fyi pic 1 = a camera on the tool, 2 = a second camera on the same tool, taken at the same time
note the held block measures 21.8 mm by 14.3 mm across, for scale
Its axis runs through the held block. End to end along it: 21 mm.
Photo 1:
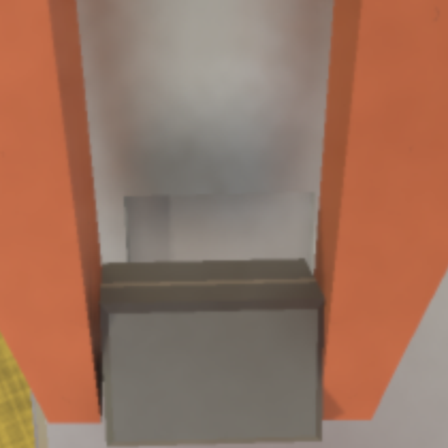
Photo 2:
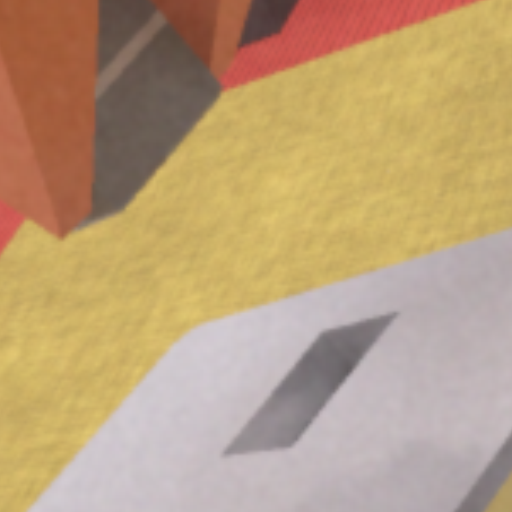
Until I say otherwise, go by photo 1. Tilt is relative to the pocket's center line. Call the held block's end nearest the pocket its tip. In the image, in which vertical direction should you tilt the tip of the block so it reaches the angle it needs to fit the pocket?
Up

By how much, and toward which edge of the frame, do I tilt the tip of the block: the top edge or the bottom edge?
2° toward the top edge

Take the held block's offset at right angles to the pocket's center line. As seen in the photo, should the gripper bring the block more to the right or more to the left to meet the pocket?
It should bring it more to the right.

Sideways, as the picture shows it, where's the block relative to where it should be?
Too far left

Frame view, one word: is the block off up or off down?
up

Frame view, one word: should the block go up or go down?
down

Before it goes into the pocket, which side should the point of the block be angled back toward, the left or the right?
It should be angled back toward the right.
